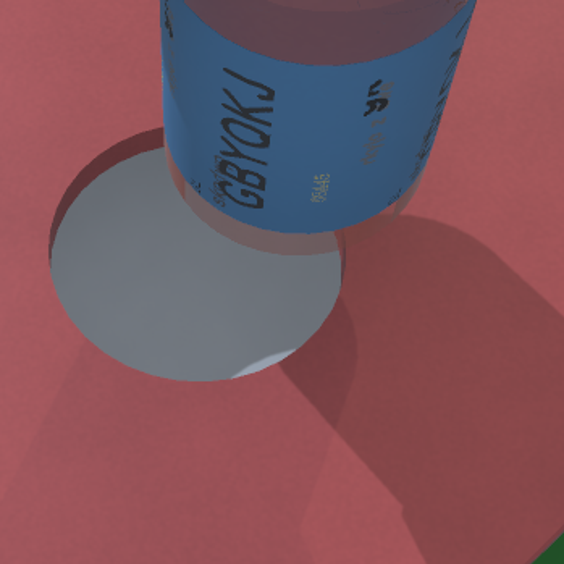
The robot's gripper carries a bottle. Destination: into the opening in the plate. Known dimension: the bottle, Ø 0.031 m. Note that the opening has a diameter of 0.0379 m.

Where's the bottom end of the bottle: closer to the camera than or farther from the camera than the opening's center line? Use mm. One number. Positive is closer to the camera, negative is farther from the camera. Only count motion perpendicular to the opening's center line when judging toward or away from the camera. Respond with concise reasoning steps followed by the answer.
Leading end at x=294, y=146, opening at x=196, y=247
Gap along the axis ≈ 14.5 mm
Pushed straight in, it lands at x=283, y=212
Its miss has a component of 44.2 px farther from the camera
Scale that way ≈ 6.73 px/mm
Offset = 44.2 / 6.73 = 6.6 mm
Final answer: -6.6
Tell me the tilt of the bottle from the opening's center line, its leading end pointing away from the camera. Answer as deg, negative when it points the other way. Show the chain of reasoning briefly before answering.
If it were straight, the bottle would be seen about 35° from end-on
It's seen about 32° from end-on
Its top leans 35 - 32 = 3° closer to the camera, so its leading end points farther from the camera
Final answer: 3
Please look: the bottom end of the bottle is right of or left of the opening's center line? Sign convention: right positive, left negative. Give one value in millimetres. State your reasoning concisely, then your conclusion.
Leading end at x=294, y=146, opening at x=196, y=247
Gap along the axis ≈ 14.5 mm
Pushed straight in, it lands at x=283, y=212
Its miss has a component of 81.3 px right
Scale that way ≈ 7.83 px/mm
Offset = 81.3 / 7.83 = 10.4 mm
Final answer: 10.4
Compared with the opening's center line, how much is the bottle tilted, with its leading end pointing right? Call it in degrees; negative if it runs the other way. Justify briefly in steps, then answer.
Leading end at x=294, y=146
20 mm back along its center line: x=307, y=45
If it were straight, that would be at x=313, y=36
The difference has a component of 4.8 px left
At about 9.47 px/mm, that's 4.8 / 9.47 = 0.5 mm
Its top leans asin(0.5 / 20) = 1° that way, so its leading end points right
Final answer: 1
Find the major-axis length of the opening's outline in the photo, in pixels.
297 px
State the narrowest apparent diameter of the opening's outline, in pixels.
256 px
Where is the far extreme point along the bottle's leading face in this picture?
x=305, y=51
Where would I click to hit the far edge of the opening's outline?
x=213, y=124
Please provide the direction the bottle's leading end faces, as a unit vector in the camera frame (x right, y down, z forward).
[0.05, 0.33, 0.94]
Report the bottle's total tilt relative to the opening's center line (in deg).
4°
